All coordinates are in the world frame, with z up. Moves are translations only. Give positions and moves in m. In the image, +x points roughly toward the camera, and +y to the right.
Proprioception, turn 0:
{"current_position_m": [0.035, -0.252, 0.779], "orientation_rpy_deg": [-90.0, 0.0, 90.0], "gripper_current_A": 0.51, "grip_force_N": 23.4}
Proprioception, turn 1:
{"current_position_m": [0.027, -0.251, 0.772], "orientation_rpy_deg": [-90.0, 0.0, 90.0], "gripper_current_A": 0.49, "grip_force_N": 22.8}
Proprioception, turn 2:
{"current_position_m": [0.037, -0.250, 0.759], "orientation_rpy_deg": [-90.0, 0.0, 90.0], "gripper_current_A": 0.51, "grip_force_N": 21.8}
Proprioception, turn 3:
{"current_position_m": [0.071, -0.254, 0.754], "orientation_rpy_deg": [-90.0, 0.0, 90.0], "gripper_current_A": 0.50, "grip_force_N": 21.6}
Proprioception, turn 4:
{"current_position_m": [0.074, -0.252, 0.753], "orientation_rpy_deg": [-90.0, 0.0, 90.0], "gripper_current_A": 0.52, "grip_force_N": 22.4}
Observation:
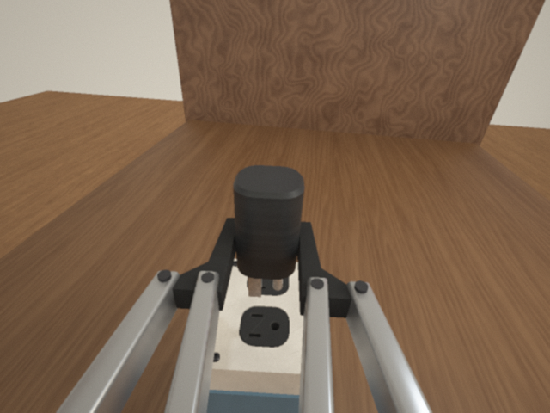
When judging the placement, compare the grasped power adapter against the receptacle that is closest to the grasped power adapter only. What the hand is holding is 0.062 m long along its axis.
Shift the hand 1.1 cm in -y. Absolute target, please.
[0.074, -0.263, 0.753]

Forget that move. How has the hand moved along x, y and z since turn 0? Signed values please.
[0.039, 0.000, -0.026]

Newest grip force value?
22.4 N
